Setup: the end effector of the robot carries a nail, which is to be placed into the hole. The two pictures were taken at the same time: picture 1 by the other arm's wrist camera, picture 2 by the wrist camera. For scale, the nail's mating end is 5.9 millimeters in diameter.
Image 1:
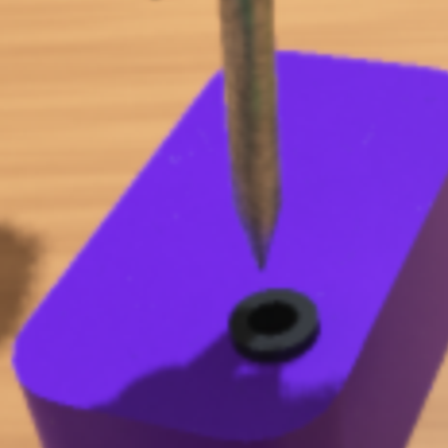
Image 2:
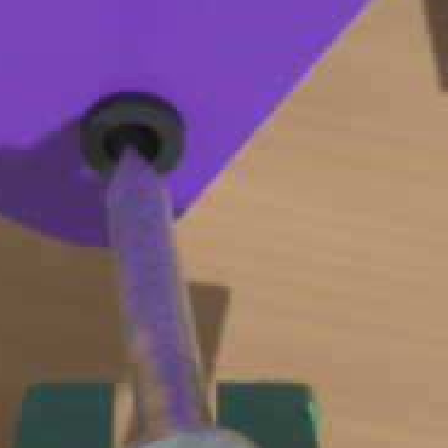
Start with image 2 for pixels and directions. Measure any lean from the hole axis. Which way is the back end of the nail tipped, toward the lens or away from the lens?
Toward the lens
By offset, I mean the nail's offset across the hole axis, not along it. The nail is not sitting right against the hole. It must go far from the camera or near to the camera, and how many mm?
Far from the camera, by 4 mm.
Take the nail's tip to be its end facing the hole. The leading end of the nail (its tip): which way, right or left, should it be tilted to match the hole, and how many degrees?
Right, 5°
